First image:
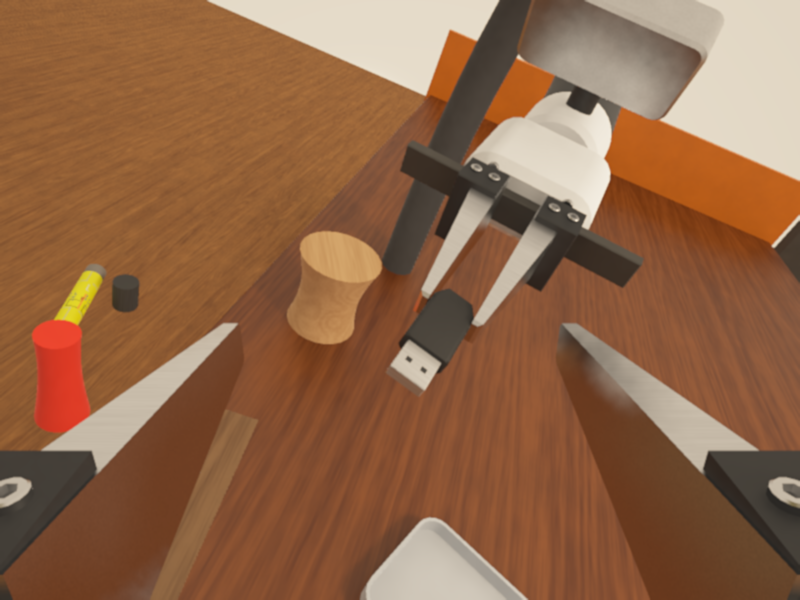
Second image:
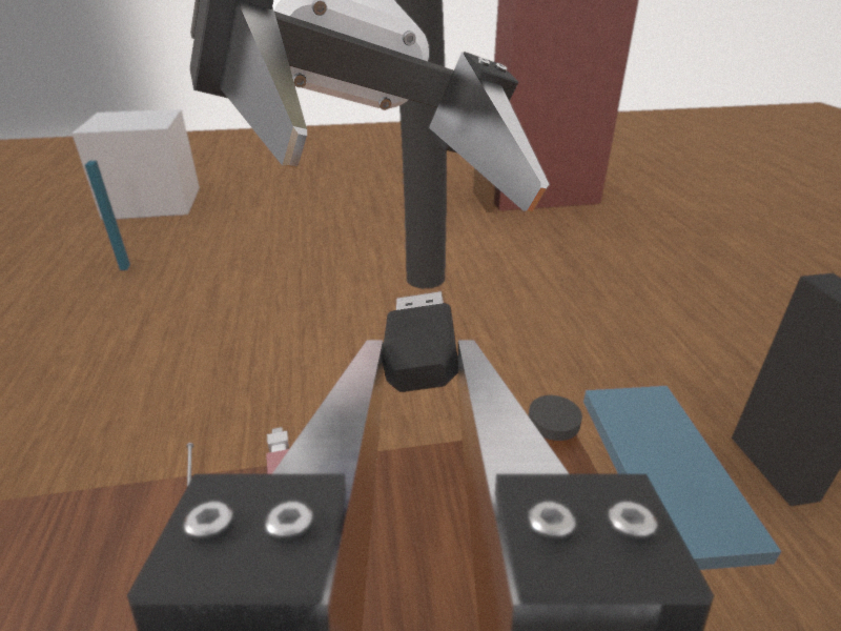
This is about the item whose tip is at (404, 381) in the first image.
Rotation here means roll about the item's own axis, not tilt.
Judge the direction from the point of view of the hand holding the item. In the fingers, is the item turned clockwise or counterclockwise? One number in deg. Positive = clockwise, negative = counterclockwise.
-9
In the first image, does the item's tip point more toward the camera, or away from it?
Toward
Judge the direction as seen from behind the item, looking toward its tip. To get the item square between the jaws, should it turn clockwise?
Yes
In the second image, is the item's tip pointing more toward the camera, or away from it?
Away
